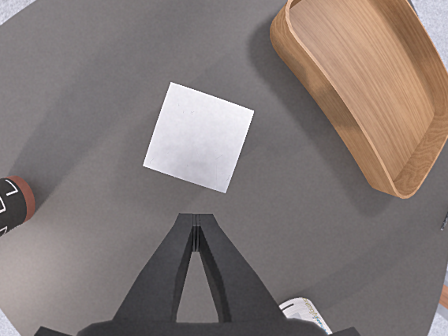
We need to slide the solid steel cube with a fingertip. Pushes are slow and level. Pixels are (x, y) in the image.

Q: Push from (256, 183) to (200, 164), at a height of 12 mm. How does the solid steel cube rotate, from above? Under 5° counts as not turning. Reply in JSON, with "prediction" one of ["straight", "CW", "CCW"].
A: {"prediction": "CW"}
